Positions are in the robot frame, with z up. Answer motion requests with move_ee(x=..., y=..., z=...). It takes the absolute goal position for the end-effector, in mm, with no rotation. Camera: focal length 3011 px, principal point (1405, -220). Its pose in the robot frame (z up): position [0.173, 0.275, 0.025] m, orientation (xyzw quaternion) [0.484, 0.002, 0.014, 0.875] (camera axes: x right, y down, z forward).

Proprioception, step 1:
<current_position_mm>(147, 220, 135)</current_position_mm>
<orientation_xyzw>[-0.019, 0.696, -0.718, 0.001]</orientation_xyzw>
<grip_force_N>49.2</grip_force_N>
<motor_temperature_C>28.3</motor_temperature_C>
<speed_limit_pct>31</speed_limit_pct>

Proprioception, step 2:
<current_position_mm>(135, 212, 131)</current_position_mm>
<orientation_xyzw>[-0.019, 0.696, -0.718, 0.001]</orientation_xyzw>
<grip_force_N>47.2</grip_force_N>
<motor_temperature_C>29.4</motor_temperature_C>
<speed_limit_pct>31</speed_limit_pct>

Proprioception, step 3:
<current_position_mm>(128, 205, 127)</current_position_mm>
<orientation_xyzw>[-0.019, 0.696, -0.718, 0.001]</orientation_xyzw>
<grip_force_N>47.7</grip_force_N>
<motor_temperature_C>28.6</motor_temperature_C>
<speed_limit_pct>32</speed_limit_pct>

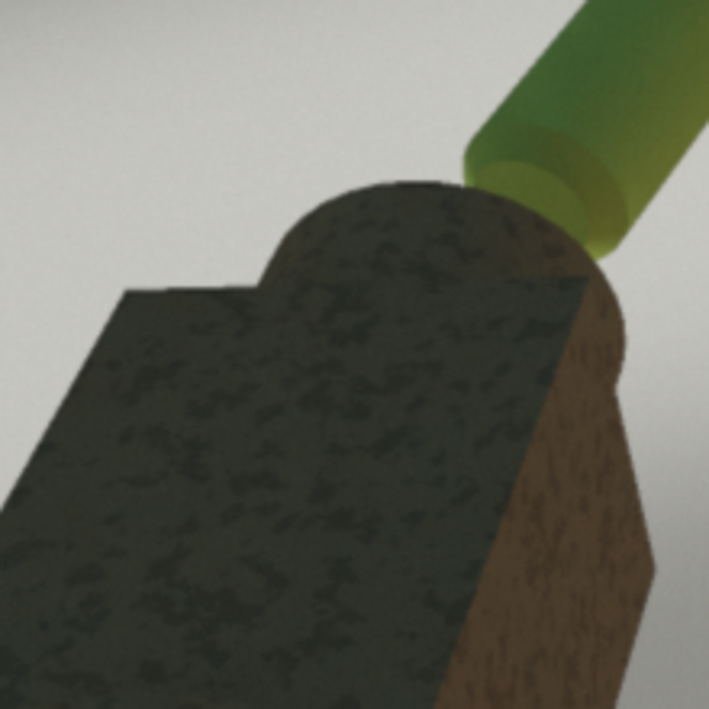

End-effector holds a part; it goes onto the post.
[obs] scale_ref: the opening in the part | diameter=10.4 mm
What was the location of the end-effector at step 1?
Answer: (147, 220, 135)
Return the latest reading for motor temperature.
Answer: 28.6 C
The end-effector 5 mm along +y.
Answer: move_ee(x=128, y=210, z=127)
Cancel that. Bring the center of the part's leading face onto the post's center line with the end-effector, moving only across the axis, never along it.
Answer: move_ee(x=128, y=205, z=127)
